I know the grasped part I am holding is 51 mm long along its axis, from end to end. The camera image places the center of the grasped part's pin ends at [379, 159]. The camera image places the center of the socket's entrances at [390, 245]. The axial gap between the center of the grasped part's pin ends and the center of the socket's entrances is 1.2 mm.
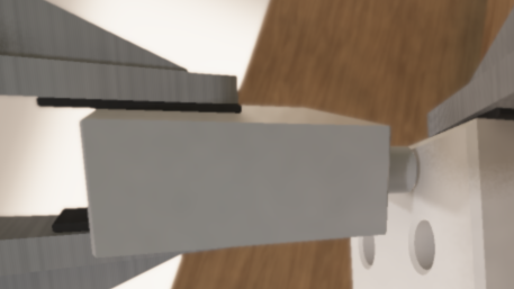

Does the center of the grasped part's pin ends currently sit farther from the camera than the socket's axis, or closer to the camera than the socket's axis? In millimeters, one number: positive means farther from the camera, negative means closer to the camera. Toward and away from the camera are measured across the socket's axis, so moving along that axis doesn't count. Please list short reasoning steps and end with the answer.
Leading end at [379, 159], socket at [390, 245]
Gap along the axis ≈ 1.2 mm
Pushed straight in, it lands at [384, 159]
Its miss has a component of 4.1 px farther from the camera
Scale that way ≈ 1.85 px/mm
Offset = 4.1 / 1.85 = 2.2 mm
Final answer: 2.2
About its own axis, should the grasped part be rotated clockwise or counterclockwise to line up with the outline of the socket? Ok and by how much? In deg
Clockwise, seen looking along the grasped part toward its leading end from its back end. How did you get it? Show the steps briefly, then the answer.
Across its leading end, its midline runs from [378, 178] to [380, 138]
Matched to the socket, that would run from [380, 179] to [377, 138]
So it's rolled about 17° clockwise
Final answer: counterclockwise, 17°
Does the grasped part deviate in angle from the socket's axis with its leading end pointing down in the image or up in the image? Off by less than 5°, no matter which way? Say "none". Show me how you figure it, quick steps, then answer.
Leading end at [379, 159]
50 mm back along its center line: [104, 161]
If it were straight, that would be at [104, 153]
The difference has a component of 7.8 px down in the image
At about 5.95 px/mm, that's 7.8 / 5.95 = 1.3 mm
Its back end leans asin(1.3 / 50) = 1° that way, so its leading end points up in the image
Final answer: none
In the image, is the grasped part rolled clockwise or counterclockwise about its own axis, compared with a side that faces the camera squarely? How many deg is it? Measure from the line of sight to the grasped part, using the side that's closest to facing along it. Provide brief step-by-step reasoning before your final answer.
Across its leading end, its midline runs from [378, 178] to [380, 138]
Square to the camera, that would run from [379, 179] to [378, 138]
So it's rolled about 8° clockwise
Final answer: clockwise, 8°
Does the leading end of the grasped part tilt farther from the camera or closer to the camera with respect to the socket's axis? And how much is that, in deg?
0°
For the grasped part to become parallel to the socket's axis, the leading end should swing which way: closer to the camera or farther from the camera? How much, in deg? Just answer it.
0°
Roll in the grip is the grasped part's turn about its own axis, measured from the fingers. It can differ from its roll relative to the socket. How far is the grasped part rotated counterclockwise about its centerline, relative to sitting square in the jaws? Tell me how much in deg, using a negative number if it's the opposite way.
0
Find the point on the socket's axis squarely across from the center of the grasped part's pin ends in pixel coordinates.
[385, 245]
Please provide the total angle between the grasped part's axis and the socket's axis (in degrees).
2°
